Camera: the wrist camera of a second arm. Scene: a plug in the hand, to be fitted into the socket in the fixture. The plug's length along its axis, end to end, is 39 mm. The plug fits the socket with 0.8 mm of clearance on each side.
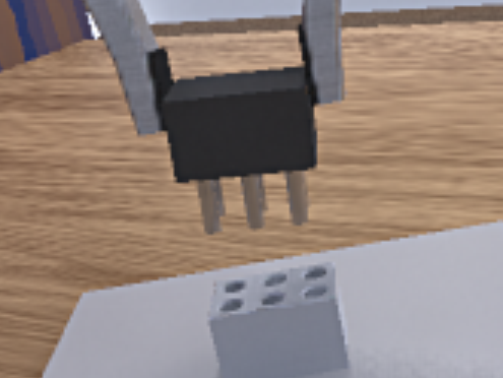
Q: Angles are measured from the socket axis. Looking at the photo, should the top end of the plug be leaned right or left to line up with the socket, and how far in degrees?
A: Left, 4°
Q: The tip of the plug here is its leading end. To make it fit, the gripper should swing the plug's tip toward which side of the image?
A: Right
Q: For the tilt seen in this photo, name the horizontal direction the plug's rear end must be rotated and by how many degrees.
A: Left, 4°
